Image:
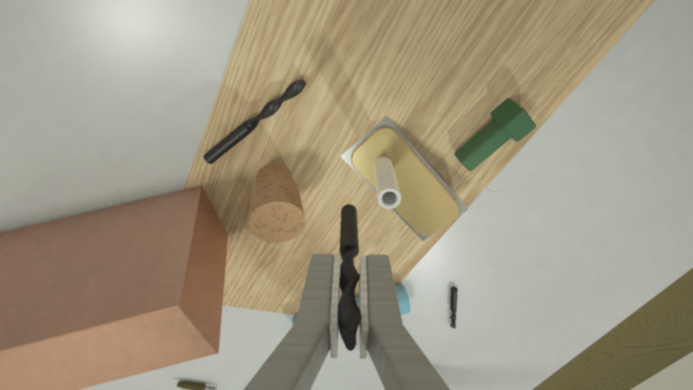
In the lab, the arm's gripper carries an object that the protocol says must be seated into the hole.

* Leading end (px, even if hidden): [348, 210]
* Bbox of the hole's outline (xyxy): [381, 192, 397, 205]
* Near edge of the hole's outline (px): [389, 192]
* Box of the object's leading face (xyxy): [342, 204, 355, 216]
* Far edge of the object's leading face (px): [349, 216]
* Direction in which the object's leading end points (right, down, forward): [0.00, -0.40, 0.92]
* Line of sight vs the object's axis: 25°
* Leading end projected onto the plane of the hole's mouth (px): [349, 181]
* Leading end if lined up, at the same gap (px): [395, 230]
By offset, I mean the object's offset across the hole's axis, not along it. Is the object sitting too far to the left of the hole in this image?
Yes
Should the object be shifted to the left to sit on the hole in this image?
No
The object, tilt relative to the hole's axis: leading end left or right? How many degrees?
1° left
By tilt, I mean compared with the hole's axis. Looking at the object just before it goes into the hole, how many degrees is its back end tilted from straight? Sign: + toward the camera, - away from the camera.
+3°
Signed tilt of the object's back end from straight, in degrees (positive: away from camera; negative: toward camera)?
-3°
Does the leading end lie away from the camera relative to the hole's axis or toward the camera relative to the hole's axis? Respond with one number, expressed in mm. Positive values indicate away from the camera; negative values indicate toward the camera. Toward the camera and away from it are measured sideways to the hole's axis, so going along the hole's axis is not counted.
-12.5
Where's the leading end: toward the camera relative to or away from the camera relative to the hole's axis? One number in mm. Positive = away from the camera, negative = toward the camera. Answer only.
-12.5
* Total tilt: 3°
